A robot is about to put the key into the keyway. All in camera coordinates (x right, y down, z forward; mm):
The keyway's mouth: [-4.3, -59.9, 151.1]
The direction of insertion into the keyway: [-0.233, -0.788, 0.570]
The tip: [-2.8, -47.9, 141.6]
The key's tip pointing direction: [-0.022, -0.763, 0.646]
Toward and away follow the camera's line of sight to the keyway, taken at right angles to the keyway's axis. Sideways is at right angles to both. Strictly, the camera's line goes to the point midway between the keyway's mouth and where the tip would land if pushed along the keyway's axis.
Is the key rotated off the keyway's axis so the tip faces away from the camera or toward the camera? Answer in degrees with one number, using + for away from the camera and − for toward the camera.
7.9

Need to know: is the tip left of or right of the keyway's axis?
Left

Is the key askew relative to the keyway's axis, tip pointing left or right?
Right

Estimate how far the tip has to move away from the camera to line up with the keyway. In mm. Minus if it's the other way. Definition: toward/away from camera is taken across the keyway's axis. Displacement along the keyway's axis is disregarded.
1.3
